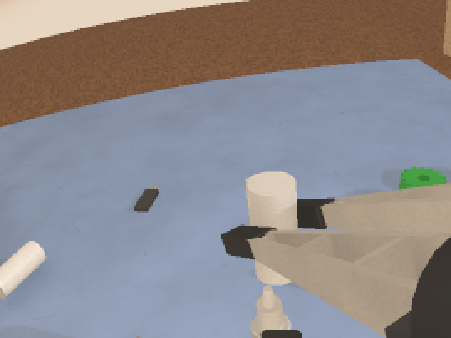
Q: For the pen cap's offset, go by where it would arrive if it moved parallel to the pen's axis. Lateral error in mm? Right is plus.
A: 4.4 mm
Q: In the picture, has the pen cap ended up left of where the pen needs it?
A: No
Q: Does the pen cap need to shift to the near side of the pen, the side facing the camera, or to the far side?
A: far
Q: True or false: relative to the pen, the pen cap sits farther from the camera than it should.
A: False
